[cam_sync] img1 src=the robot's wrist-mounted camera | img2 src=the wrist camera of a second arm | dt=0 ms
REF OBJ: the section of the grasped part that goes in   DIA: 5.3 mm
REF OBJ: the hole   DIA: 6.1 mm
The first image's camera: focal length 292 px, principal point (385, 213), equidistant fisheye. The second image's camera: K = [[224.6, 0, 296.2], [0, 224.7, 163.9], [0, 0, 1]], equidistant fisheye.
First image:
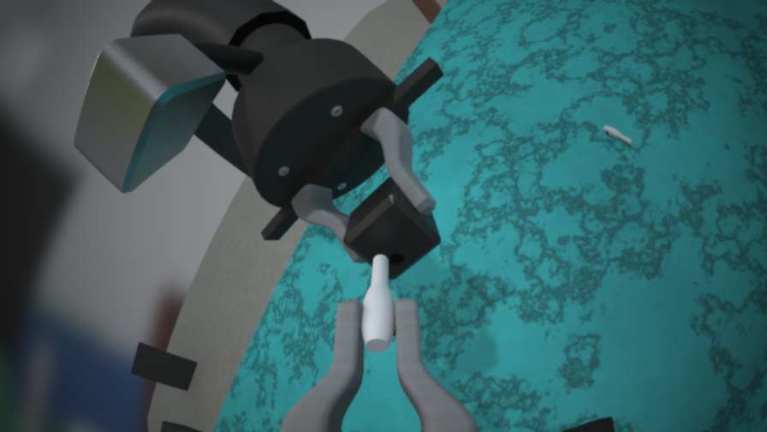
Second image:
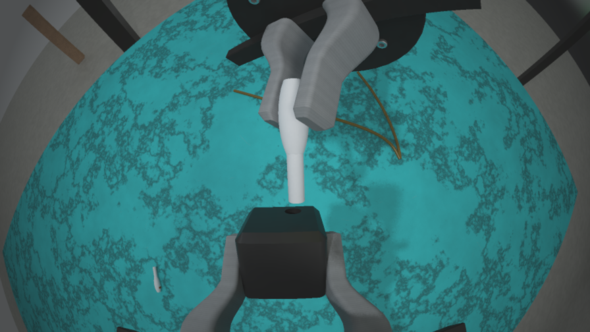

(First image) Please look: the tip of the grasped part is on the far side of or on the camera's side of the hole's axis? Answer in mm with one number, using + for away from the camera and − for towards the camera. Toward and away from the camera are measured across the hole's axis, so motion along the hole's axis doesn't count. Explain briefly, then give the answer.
The first image: tip at (380, 260), hole at (396, 260)
The second image: tip at (296, 201), hole at (293, 211)
Let g be the gap along the axis, d the offset away from the first image's camera, and s the offset to the right in the first image
s ≈ -5.8 mm
In the first image it looks -0.1 mm out along the axis: 0.55 g + 0.83 d + 0.04 s = -0.1
In the second image it looks 3.2 mm out along the axis: 0.94 g + 0.25 d + 0.25 s = 3.2
Solving: g = 6.0 mm, d = -3.8 mm
Answer: -3.8
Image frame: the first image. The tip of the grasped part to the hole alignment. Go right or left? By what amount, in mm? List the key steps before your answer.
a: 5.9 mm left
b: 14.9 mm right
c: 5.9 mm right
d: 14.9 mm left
Tip at (380, 260), hole at (396, 260)
Gap along the axis ≈ 6.1 mm
Pushed straight in, it lands at (381, 251)
Its miss has a component of 15.6 px left
Scale that way ≈ 2.66 px/mm
Offset = 15.6 / 2.66 = 5.9 mm
Answer: c
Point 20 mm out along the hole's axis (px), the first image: (398, 294)
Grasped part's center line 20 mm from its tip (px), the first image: (379, 297)
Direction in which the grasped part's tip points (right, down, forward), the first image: [0.01, -0.41, 0.91]
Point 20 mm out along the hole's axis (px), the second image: (290, 156)
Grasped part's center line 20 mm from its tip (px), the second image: (294, 139)
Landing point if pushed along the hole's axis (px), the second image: (297, 218)
